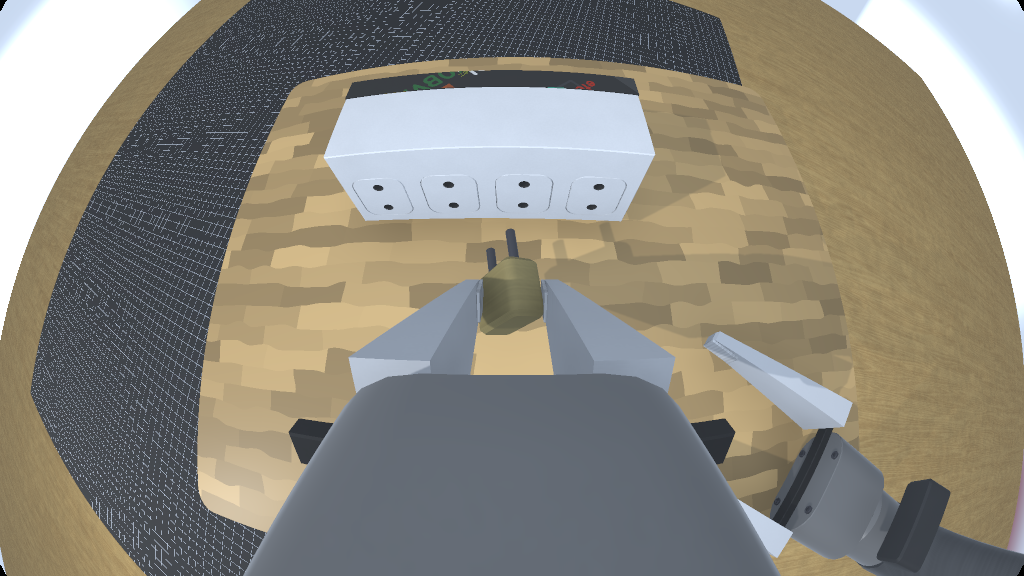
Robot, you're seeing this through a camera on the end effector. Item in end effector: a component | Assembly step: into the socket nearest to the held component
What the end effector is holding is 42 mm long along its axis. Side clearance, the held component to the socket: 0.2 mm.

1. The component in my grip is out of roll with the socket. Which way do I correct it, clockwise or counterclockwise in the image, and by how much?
Counterclockwise, by 31°.

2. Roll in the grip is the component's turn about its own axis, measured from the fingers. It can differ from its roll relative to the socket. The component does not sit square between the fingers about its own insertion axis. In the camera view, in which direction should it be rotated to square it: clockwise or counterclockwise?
Counterclockwise

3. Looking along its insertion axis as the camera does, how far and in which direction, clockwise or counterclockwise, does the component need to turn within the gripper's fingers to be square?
It needs to turn 31° counterclockwise in the fingers.

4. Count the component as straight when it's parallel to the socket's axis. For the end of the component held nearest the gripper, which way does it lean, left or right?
right

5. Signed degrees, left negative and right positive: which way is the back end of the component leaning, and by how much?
+8°

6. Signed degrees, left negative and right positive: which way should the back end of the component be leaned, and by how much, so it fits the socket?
-8°

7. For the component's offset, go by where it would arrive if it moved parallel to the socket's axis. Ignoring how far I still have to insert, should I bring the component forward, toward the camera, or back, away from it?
I should bring it back.

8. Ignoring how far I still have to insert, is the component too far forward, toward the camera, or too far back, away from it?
It's too far forward.

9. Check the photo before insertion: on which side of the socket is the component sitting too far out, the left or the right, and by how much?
The left, 11.5 mm

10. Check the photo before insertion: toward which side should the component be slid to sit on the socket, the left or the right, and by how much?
The right, 11.5 mm

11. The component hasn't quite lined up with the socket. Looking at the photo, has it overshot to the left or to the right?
It has overshot to the left.
